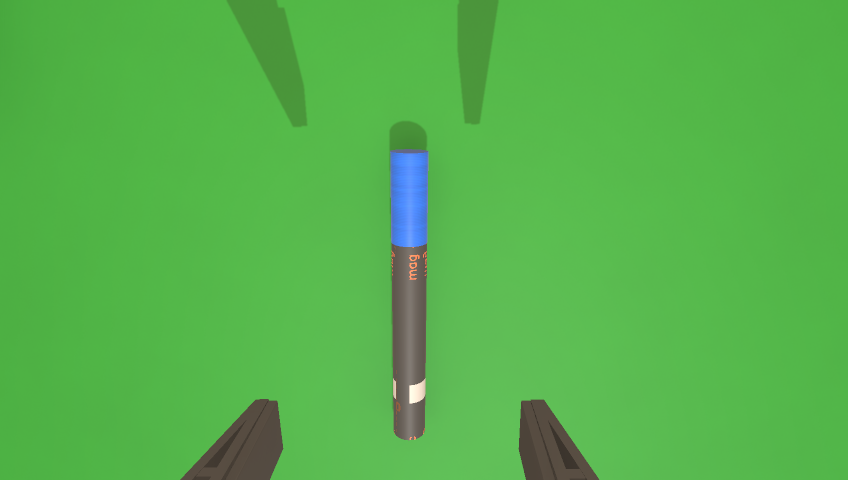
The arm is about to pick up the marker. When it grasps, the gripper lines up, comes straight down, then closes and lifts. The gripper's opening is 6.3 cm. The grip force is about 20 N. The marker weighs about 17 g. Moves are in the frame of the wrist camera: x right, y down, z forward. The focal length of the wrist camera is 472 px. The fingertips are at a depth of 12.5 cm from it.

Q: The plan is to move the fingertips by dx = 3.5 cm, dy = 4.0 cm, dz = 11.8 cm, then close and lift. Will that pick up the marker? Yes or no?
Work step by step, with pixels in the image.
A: Open fingertips: (418, 411) and (541, 411)
Their height above the table: 0.3 cm
Way in: a finger hits the marker at (408, 415).
Answer: No

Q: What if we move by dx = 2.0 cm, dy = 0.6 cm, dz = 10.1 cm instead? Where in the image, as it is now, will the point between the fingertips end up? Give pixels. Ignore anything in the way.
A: (453, 355)

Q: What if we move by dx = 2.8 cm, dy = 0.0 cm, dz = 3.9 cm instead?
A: (486, 380)
